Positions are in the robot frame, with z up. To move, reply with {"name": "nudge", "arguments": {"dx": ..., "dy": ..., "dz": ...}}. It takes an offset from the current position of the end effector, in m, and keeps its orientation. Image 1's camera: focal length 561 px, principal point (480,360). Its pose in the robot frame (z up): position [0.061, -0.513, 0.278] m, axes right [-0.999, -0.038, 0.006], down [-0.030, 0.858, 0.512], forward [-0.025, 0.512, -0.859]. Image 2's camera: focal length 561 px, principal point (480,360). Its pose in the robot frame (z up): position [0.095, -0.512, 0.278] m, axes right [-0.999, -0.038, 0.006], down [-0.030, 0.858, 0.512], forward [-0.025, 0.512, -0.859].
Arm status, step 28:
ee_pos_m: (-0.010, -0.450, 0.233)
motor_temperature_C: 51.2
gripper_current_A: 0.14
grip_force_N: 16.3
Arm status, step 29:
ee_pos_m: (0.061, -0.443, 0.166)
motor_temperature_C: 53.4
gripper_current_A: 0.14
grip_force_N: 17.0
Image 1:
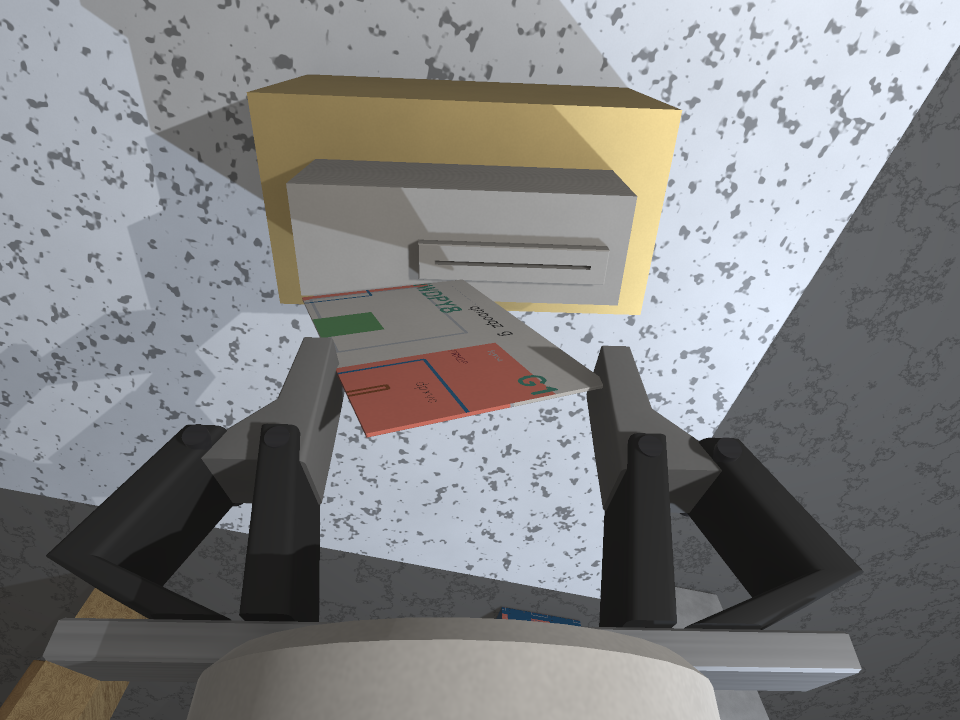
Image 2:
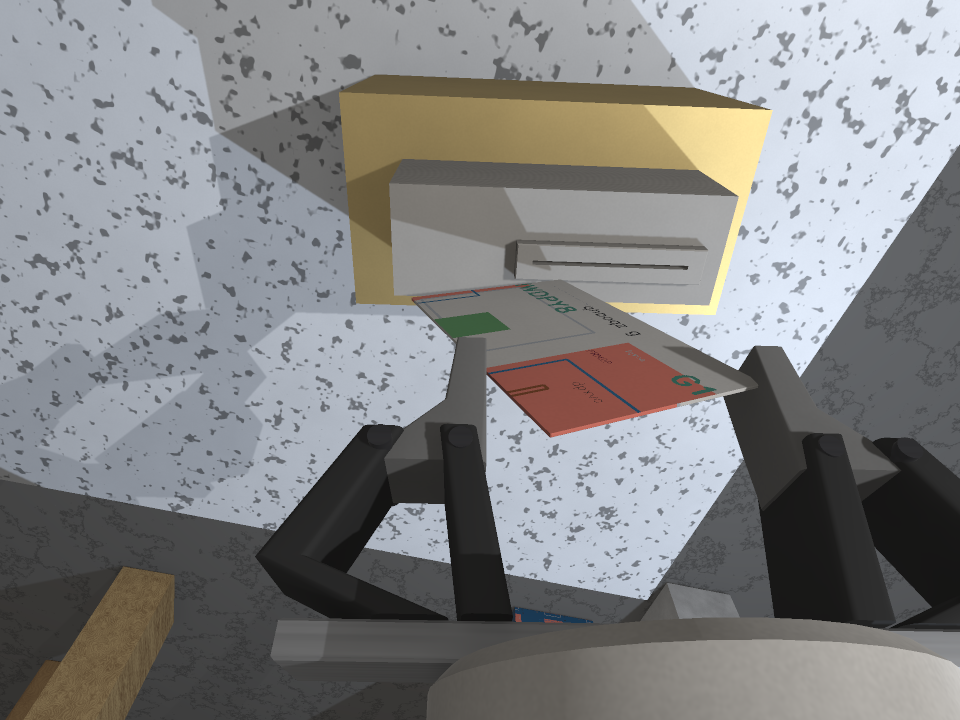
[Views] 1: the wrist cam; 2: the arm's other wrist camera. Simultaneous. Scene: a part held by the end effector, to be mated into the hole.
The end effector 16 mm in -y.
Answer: {"name": "nudge", "arguments": {"dx": 0.000, "dy": -0.016, "dz": 0.000}}
